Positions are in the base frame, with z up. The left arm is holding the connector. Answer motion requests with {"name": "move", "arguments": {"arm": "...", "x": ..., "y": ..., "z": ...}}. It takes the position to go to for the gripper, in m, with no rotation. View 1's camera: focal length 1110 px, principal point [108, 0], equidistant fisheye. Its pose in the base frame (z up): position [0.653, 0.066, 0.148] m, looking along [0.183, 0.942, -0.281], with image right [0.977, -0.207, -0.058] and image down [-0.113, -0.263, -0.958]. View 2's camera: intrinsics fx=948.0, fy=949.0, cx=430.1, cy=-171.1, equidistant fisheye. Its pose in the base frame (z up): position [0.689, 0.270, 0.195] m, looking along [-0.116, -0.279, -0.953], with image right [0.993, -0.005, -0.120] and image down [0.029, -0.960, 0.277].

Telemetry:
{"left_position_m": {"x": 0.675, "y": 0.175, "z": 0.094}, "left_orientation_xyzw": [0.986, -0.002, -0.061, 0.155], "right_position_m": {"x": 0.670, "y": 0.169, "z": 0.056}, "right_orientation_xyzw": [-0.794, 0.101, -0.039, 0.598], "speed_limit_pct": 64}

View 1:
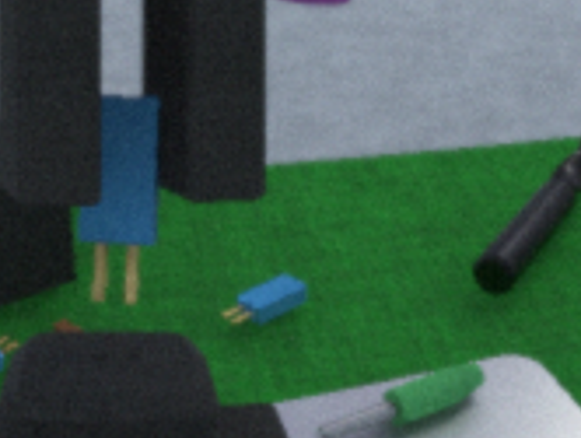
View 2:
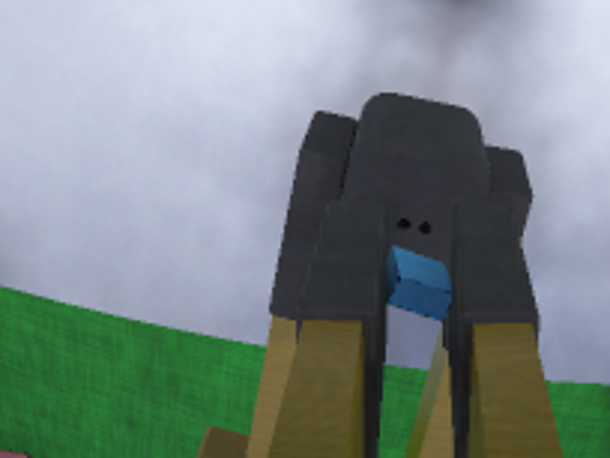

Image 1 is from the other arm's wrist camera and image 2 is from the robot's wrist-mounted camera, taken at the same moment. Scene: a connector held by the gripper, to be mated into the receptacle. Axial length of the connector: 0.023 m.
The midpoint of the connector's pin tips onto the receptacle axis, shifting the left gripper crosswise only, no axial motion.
{"name": "move", "arguments": {"arm": "left", "x": 0.676, "y": 0.177, "z": 0.093}}
